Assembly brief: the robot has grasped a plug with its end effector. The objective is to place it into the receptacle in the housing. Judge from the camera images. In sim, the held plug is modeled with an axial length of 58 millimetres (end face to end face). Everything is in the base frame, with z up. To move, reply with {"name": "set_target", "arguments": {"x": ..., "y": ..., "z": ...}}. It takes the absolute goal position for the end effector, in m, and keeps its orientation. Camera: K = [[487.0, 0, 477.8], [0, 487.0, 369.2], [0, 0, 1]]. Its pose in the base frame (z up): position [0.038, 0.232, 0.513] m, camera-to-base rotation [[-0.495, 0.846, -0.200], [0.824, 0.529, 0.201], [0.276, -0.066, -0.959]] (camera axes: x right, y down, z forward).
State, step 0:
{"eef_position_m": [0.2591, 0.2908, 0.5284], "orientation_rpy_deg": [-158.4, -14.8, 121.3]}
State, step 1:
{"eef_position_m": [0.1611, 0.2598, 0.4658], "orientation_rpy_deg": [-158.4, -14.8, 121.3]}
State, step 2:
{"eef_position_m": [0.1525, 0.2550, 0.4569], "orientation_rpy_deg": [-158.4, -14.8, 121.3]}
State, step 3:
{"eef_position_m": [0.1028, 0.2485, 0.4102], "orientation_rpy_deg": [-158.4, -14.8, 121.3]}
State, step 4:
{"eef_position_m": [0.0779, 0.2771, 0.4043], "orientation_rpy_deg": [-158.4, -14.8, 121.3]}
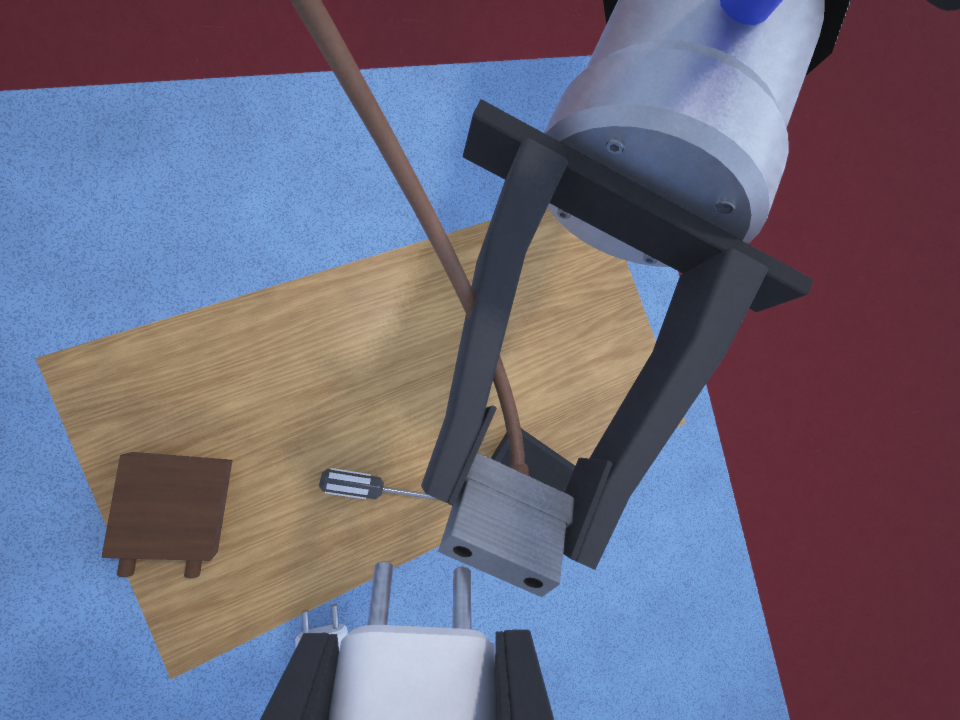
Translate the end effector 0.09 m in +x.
{"name": "set_target", "arguments": {"x": 0.1679, "y": 0.2771, "z": 0.4043}}
